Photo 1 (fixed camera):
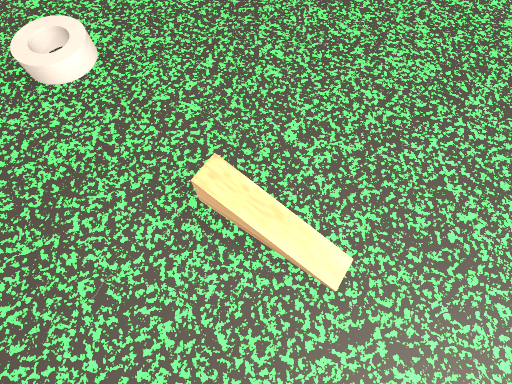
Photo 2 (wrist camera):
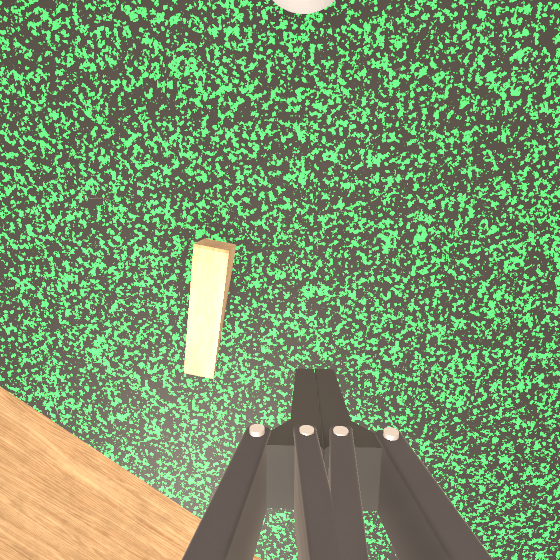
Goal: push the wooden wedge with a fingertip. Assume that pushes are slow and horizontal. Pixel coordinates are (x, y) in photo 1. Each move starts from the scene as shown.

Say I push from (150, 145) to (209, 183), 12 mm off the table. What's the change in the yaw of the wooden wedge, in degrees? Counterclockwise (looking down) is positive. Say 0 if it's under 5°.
0

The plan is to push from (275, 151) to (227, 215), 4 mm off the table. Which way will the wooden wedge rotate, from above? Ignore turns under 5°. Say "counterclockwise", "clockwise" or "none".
counterclockwise

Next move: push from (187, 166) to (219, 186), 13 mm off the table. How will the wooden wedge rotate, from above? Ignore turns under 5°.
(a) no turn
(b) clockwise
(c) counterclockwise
a
